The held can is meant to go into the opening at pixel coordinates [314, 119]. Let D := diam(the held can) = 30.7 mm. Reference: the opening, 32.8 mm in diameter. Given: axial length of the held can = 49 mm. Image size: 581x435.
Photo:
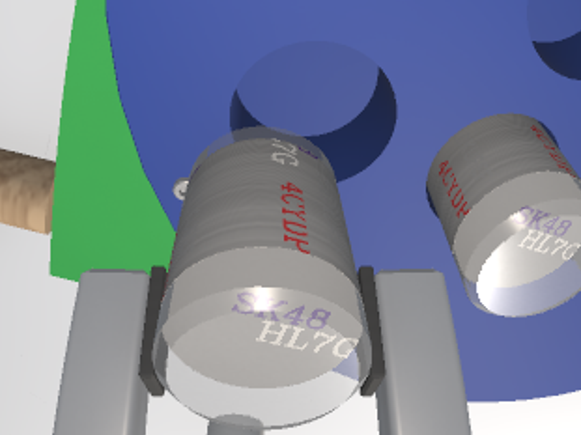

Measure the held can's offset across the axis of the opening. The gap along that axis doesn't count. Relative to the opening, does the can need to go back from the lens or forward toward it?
Forward toward the lens, 15.0 mm.

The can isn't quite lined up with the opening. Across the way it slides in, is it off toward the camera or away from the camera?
away

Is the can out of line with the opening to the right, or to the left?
left

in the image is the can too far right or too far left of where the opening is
too far left

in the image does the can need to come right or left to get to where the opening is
right

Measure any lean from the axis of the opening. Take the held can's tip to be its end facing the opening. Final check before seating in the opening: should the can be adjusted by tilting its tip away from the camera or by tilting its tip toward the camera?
It should be adjusted by tilting its tip 6° toward the camera.
